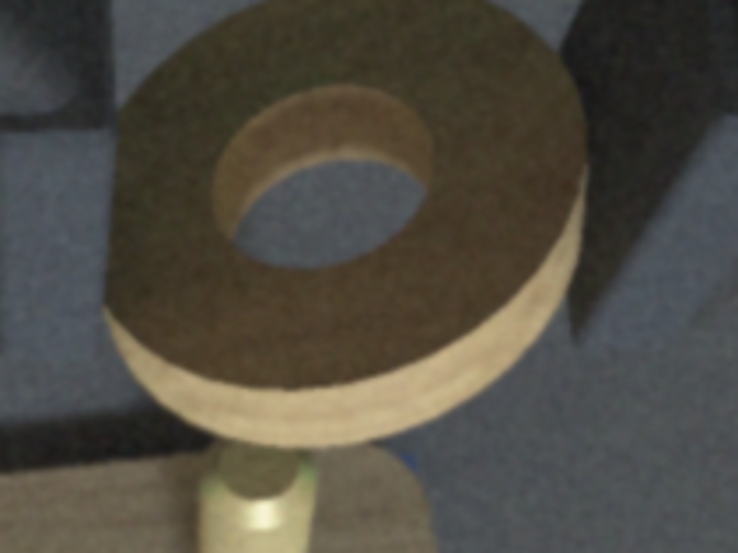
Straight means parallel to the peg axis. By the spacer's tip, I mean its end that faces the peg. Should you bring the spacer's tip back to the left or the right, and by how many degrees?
The left, 11°
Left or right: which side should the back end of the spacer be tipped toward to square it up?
Right
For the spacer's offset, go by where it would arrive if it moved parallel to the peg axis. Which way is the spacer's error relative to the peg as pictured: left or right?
Right
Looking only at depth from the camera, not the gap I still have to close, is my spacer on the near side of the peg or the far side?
It's on the far side.
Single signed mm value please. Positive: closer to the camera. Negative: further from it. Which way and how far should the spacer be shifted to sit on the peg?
2.0
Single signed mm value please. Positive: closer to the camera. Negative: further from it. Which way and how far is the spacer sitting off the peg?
-2.0
